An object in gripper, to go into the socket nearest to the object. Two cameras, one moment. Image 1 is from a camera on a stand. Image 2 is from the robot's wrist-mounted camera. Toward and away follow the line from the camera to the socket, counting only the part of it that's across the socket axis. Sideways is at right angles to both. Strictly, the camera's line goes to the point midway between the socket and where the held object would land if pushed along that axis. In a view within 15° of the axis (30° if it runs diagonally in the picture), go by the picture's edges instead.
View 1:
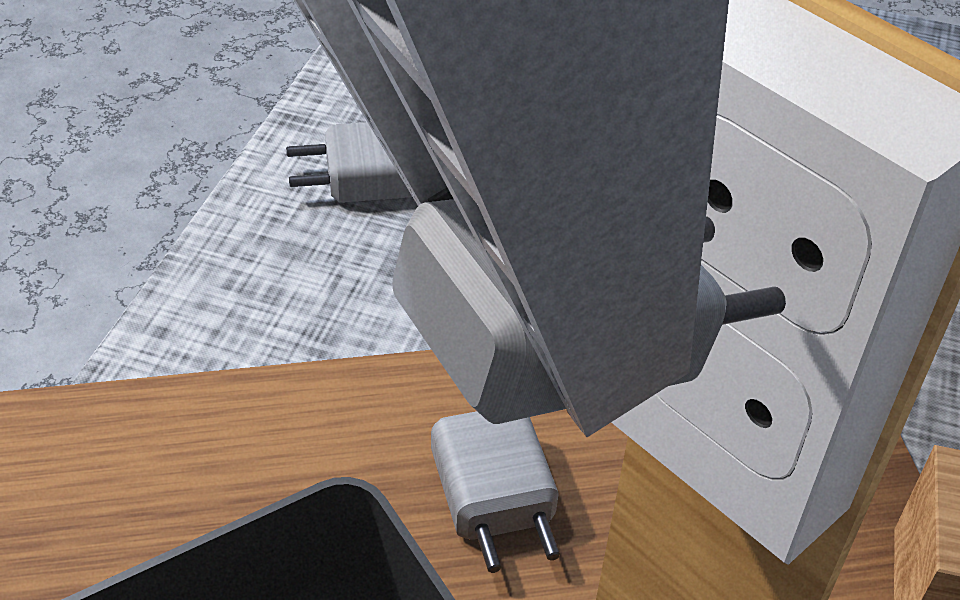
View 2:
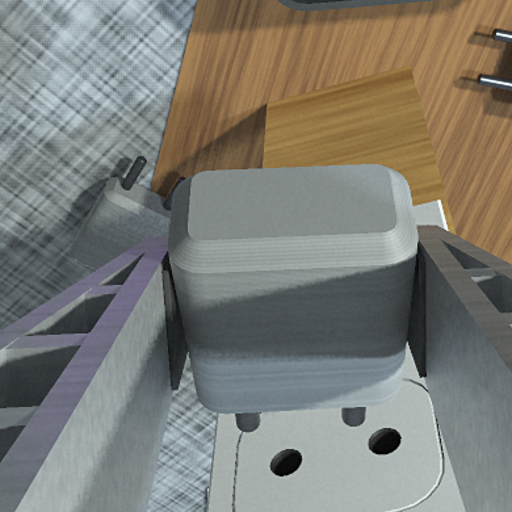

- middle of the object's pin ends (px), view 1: (742, 263)
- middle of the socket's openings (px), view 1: (761, 224)
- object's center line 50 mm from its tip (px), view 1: (480, 307)
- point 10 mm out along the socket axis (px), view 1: (723, 251)
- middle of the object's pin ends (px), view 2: (301, 420)
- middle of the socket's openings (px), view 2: (335, 451)
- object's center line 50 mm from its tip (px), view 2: (293, 233)
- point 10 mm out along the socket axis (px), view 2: (320, 415)
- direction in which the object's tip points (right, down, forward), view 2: [0.00, 0.70, 0.71]
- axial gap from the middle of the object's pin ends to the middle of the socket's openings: 10 mm
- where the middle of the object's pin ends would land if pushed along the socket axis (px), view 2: (315, 455)
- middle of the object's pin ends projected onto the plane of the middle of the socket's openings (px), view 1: (779, 237)

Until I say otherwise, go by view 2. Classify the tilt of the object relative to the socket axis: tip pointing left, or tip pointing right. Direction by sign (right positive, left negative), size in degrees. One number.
-10.6

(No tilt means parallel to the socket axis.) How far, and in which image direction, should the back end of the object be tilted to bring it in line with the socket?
10.6° to the left

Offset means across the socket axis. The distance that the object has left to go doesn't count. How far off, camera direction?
1 mm too far from the camera.

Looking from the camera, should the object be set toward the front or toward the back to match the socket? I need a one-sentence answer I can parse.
It should be set toward the front.

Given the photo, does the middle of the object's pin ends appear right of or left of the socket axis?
left

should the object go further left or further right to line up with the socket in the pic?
further right

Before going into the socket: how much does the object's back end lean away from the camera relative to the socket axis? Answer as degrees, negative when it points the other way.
-17.1

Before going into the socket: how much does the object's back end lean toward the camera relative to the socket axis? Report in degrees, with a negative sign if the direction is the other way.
17.1
